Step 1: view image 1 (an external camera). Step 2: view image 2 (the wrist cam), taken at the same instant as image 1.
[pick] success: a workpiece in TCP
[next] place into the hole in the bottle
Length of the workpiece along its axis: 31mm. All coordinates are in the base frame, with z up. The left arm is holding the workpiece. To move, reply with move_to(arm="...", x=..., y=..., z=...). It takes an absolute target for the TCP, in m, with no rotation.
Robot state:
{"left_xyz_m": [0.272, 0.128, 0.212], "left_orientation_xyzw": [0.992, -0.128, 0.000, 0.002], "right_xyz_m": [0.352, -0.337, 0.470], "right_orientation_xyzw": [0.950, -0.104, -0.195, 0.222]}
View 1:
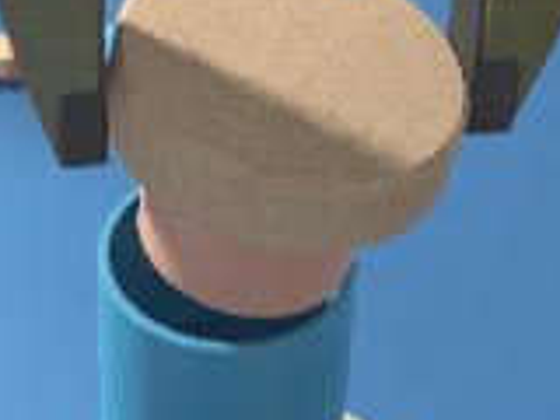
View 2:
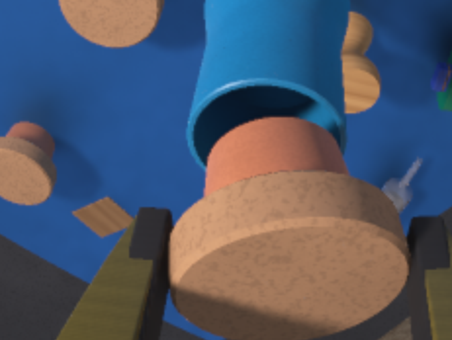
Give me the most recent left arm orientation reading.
[0.992, -0.128, 0.000, 0.002]
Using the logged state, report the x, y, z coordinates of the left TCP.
[0.272, 0.128, 0.212]
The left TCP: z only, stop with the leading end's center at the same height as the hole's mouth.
move_to(arm="left", x=0.272, y=0.128, z=0.207)
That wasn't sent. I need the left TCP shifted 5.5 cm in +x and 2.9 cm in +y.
move_to(arm="left", x=0.327, y=0.157, z=0.212)
